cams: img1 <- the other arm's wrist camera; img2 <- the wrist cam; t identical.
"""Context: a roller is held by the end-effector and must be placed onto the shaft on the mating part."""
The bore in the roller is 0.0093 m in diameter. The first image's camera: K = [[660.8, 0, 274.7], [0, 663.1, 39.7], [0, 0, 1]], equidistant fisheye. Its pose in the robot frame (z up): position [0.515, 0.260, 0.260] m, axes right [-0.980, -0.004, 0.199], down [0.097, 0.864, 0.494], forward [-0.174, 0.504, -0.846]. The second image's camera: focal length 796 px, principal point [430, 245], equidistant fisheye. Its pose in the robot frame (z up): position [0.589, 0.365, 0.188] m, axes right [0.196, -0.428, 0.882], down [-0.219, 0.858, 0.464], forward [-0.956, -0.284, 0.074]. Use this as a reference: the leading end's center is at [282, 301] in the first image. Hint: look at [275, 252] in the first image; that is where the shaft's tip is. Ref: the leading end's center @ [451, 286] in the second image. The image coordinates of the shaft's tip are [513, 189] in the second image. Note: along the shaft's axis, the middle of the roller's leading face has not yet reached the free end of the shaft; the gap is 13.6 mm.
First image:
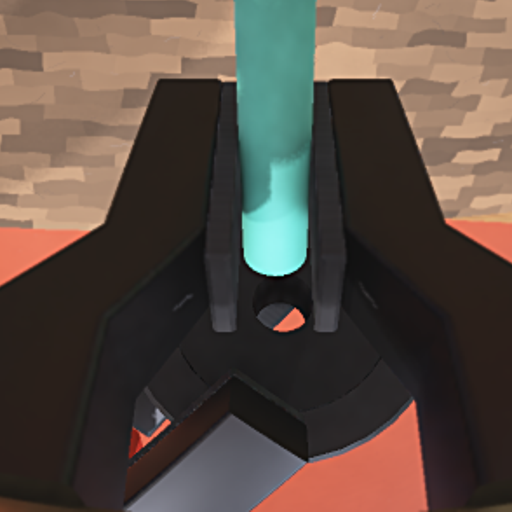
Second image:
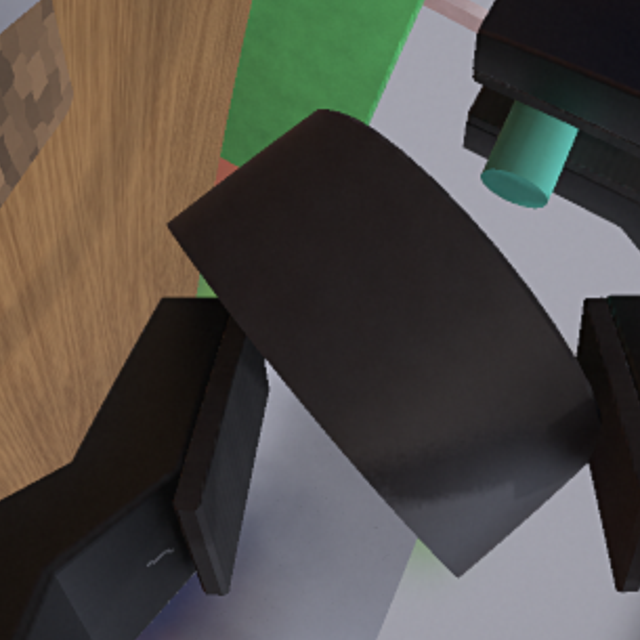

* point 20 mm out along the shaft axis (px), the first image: [275, 336]
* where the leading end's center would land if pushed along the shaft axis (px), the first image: [283, 241]
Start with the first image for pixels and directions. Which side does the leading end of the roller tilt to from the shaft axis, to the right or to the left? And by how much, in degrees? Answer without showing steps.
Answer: right, 1 degree
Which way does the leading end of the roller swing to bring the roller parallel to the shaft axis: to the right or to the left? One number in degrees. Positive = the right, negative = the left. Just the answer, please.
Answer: -1
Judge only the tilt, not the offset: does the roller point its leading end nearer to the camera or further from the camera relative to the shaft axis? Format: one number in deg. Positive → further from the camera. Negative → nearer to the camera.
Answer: -25
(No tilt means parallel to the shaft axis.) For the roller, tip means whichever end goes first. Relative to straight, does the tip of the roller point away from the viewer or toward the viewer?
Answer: toward
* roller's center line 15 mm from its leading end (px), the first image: [280, 321]
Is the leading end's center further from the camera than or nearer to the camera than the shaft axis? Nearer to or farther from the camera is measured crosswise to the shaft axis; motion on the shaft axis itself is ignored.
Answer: further
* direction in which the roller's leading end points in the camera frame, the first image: [0.02, -0.59, -0.81]
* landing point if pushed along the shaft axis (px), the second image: [497, 186]
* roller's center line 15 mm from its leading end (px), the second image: [350, 370]
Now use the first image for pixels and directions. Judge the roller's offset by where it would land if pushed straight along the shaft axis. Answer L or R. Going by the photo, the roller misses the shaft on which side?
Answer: R
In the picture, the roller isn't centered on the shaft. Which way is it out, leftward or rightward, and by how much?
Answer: Rightward, 1.2 mm
